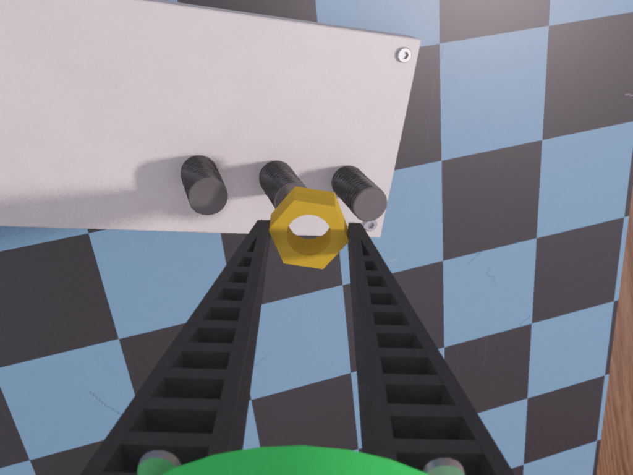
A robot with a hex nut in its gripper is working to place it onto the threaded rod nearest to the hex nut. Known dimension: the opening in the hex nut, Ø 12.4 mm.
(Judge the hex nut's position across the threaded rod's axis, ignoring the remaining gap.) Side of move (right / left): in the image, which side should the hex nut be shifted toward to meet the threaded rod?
Left

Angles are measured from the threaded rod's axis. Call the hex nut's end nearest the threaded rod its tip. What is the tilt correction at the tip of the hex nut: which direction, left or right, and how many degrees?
Left, 16.6°

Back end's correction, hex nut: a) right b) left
a
